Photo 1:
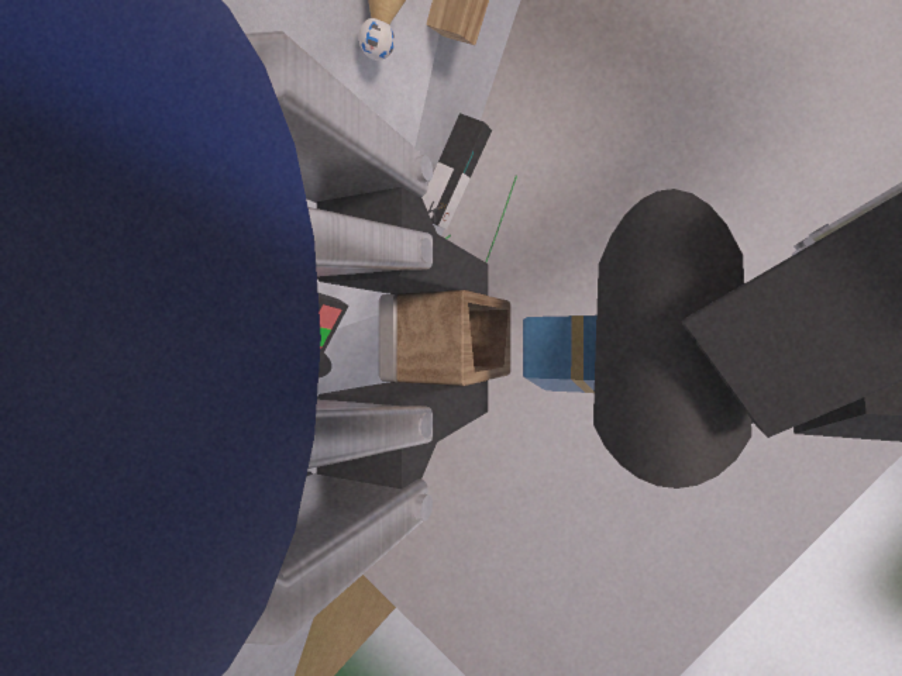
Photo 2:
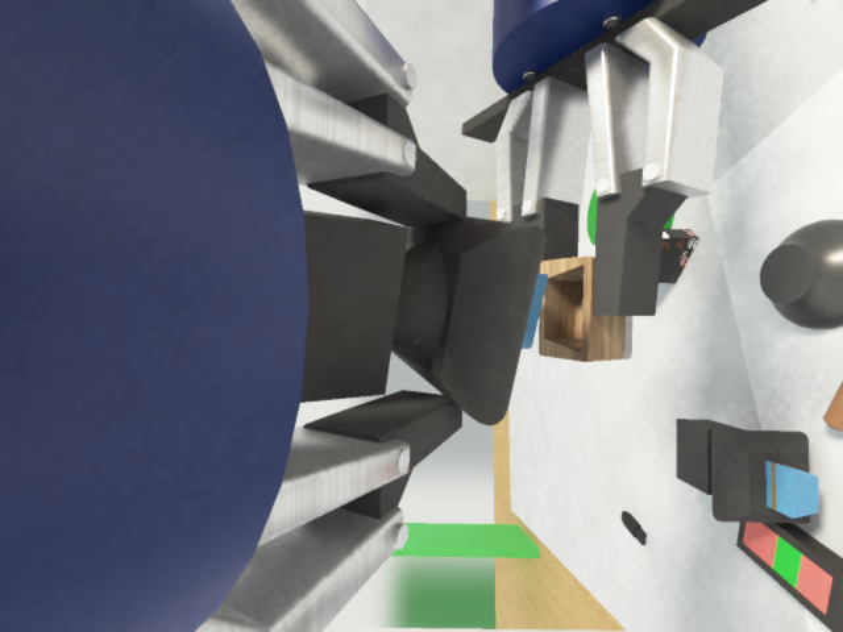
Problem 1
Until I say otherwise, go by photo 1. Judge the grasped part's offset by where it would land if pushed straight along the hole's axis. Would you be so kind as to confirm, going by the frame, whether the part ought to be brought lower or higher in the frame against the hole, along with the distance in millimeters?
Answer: Higher, 5.0 mm
